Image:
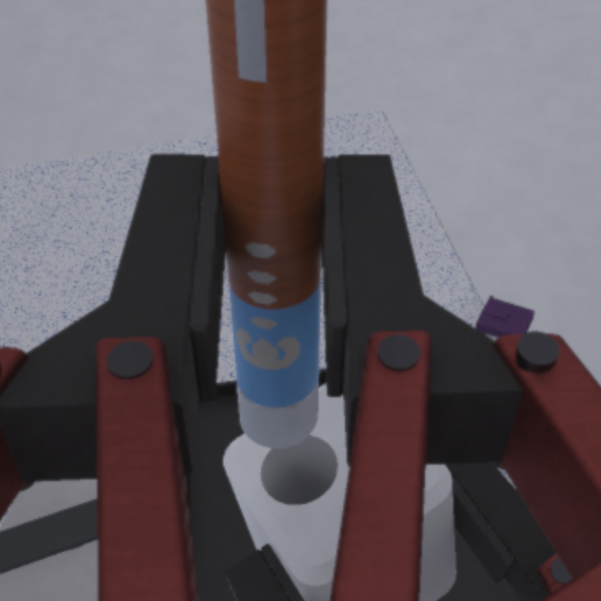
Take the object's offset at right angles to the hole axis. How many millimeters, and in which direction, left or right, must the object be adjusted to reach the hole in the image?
1 mm, right

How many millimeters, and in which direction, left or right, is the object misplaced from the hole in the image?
1 mm, left

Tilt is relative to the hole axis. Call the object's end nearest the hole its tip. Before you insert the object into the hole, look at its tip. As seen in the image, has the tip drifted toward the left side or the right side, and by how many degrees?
The left side, 7.9 degrees
